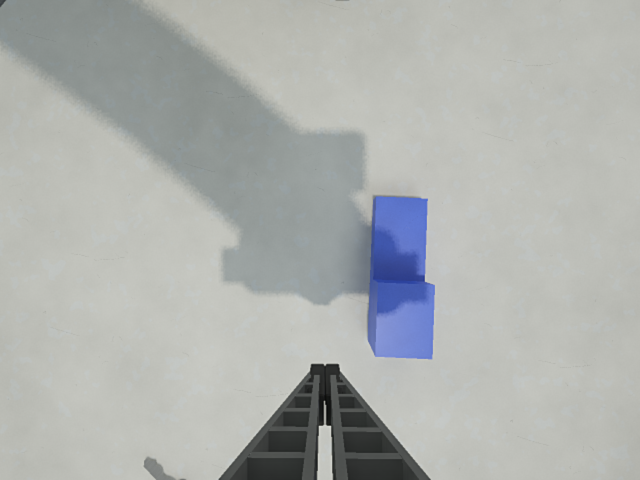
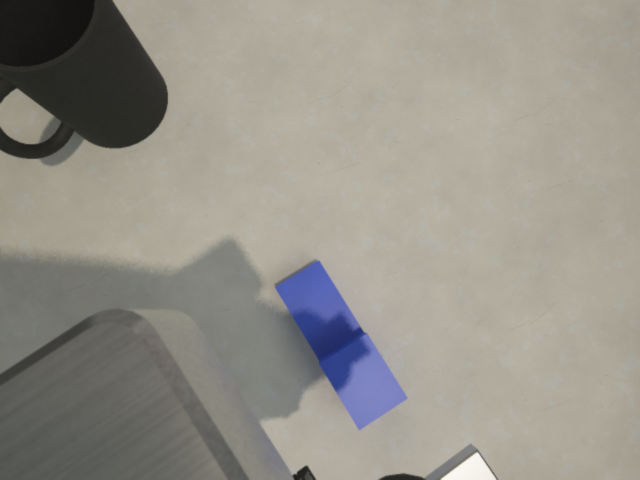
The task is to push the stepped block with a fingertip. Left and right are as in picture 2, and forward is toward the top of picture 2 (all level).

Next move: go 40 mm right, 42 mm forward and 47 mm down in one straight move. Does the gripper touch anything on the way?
No
